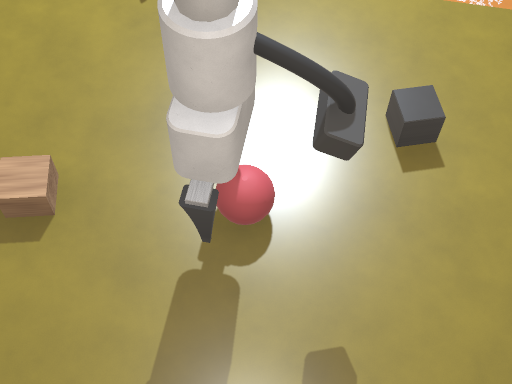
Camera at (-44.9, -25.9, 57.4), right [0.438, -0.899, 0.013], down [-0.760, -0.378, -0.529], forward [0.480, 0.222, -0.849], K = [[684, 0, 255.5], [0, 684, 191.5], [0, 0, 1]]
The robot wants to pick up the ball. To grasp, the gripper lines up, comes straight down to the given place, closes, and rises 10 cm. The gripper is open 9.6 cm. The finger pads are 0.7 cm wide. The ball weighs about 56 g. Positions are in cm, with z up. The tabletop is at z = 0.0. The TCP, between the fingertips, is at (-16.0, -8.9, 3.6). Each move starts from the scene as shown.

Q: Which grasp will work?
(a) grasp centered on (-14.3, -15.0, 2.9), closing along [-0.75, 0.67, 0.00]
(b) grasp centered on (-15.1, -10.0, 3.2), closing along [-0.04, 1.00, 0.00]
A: (b)
